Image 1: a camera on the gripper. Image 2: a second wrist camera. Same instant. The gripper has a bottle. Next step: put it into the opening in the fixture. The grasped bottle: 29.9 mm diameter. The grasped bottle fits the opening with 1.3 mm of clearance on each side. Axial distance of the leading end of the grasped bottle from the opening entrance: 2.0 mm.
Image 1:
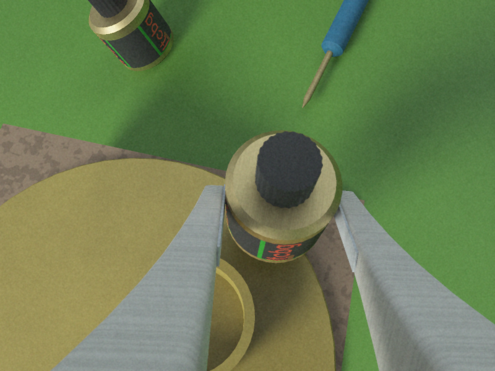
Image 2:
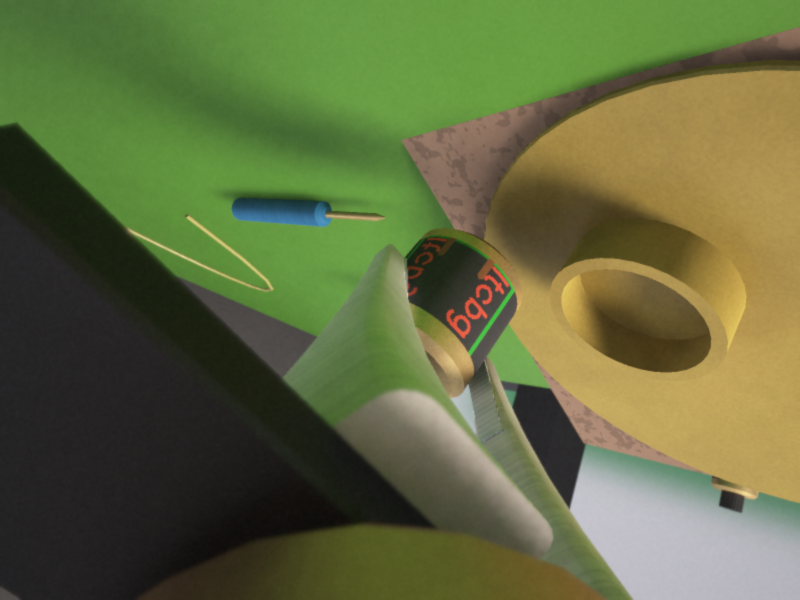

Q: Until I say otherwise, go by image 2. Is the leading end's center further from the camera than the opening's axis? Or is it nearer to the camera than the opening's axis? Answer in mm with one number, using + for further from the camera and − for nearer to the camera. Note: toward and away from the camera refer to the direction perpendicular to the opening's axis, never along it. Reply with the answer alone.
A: 11.2
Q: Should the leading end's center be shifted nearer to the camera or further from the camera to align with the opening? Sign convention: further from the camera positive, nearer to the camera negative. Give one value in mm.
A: -11.2
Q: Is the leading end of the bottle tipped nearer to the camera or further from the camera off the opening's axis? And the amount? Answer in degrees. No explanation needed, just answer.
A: 0 deg
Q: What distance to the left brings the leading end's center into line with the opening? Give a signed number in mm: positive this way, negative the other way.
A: -37.6
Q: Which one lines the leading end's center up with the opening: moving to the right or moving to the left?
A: Right
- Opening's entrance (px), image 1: (188, 316)
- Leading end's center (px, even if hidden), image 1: (274, 216)
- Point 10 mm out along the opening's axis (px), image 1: (185, 312)
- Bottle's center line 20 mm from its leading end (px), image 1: (280, 195)
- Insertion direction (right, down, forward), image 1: [-0.03, 0.35, 0.94]
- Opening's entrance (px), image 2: (630, 323)
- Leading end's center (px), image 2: (472, 269)
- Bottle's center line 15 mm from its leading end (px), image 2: (440, 311)
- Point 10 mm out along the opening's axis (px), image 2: (613, 356)
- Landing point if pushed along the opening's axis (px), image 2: (476, 263)
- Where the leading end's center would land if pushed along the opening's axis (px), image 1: (273, 218)
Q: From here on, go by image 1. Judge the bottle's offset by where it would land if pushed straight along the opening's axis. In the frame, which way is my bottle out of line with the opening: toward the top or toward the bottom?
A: top
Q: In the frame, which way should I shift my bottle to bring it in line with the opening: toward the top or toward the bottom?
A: bottom
